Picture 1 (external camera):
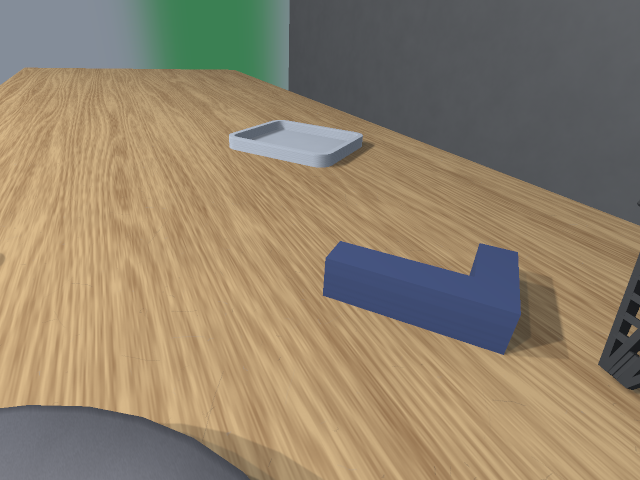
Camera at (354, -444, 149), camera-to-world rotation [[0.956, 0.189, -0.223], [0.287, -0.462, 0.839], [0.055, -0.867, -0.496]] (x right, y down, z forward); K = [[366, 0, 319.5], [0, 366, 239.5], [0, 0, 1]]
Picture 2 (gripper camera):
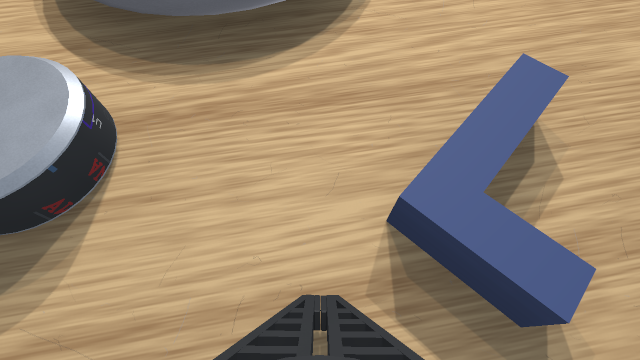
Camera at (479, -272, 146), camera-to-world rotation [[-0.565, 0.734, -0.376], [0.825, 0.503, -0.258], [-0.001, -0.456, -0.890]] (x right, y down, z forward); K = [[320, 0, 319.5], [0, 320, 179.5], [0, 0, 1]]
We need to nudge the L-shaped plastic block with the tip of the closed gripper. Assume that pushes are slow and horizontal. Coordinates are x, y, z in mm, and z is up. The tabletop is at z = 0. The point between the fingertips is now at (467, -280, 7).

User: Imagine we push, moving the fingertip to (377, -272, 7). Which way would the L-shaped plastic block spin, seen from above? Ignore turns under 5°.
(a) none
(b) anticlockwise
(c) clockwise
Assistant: c
